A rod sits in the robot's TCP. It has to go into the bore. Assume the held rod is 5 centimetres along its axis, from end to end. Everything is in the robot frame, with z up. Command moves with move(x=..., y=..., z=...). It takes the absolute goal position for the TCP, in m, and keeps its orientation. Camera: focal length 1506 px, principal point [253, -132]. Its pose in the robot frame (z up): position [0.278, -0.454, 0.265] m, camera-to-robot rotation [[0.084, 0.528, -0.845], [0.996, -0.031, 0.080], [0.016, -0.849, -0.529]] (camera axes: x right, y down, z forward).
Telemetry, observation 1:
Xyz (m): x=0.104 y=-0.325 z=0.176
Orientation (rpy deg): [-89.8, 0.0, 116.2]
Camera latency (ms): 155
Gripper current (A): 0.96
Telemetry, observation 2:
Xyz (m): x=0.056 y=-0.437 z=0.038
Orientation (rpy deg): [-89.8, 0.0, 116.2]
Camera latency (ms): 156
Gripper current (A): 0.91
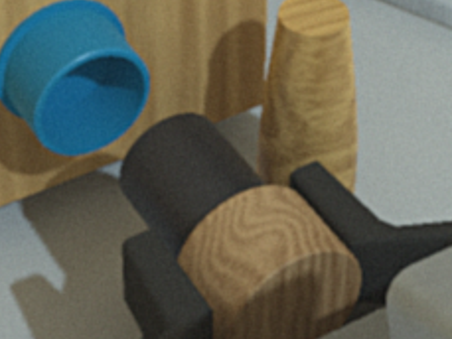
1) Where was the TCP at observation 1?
x=0.104 y=-0.325 z=0.176
